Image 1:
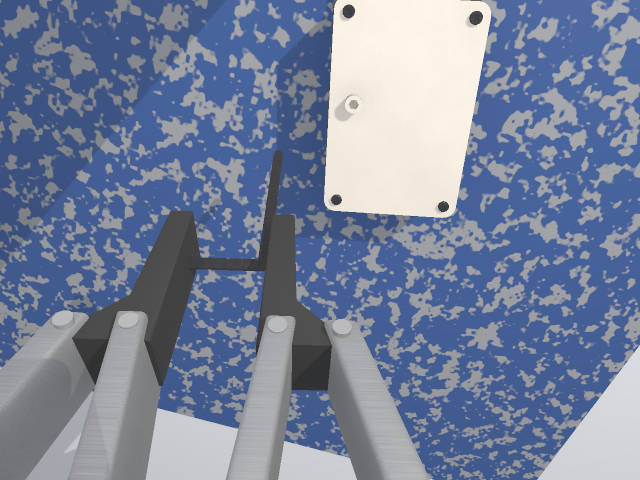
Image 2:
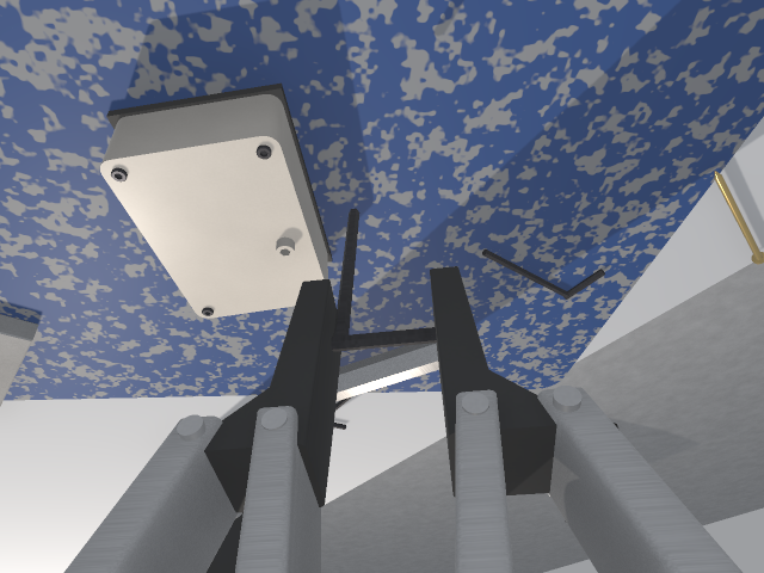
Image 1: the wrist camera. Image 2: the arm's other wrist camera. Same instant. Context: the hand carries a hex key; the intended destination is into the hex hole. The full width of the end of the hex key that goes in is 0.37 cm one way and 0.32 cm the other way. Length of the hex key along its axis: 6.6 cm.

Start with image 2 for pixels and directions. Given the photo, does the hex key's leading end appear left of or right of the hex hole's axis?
Right

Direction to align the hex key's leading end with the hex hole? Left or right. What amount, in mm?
24.3 mm left

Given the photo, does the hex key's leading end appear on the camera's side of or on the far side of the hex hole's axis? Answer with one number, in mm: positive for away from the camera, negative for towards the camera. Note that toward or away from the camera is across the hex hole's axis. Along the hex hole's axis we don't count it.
-25.2

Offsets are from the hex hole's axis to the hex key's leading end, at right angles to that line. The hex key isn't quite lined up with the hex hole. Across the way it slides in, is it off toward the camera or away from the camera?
toward

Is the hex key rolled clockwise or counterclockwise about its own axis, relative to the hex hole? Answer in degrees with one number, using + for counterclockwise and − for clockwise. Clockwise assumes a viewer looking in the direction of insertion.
0

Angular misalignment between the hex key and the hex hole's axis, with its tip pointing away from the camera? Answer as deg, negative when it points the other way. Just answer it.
14

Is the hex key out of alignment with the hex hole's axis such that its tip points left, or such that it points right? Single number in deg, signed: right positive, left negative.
7
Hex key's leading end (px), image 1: (278, 153)
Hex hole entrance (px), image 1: (353, 104)
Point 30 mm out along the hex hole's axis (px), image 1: (354, 121)
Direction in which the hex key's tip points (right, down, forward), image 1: [0.00, -0.66, 0.75]
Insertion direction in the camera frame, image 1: [0.06, -0.44, 0.90]
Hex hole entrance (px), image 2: (285, 252)
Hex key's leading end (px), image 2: (354, 212)
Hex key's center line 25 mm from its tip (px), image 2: (349, 253)
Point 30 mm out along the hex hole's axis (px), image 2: (282, 318)
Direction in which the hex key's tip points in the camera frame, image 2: [0.01, -0.59, 0.81]
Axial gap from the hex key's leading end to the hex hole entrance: 5.8 mm
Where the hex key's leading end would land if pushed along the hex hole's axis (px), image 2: (353, 200)
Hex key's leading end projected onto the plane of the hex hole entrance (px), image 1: (280, 149)
